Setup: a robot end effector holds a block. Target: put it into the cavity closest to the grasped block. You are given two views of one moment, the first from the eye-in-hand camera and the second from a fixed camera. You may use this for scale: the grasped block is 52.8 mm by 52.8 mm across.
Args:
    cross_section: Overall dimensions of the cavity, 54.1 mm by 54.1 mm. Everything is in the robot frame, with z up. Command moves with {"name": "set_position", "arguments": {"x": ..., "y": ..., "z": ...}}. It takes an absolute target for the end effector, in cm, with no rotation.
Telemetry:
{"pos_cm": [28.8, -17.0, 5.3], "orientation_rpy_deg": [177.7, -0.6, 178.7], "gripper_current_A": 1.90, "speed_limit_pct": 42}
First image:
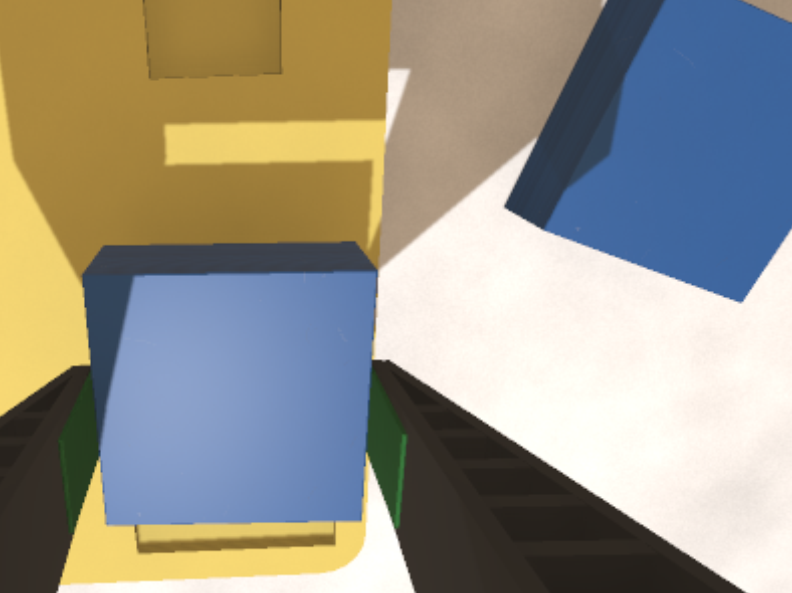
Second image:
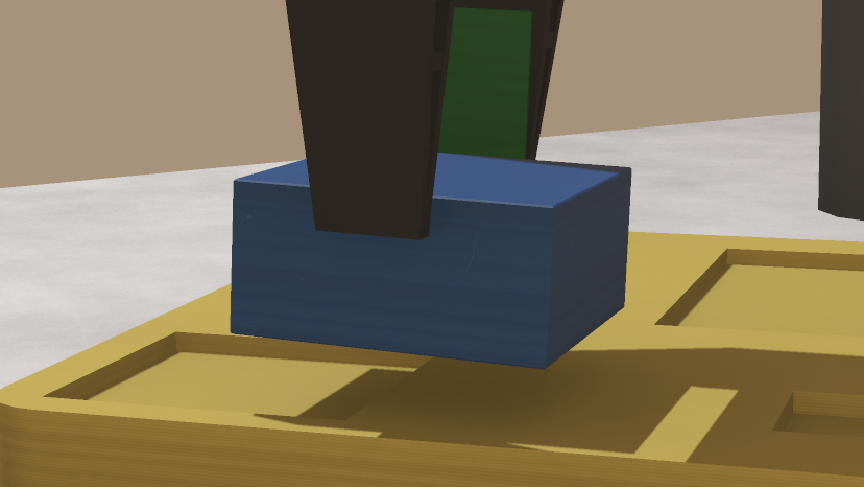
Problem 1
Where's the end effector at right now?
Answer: [28.8, -17.0, 5.3]
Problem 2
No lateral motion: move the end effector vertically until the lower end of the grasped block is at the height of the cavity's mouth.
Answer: {"name": "set_position", "arguments": {"x": 28.8, "y": -17.0, "z": 4.2}}
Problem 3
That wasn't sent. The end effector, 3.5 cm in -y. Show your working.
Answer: Now at [28.8, -17.0, 5.3]
Move by [0.0, -3.5, 0.0]
x: 28.8 + 0.0 = 28.8
y: -17.0 - 3.5 = -20.5
z: 5.3 + 0.0 = 5.3
So: {"name": "set_position", "arguments": {"x": 28.8, "y": -20.5, "z": 5.3}}
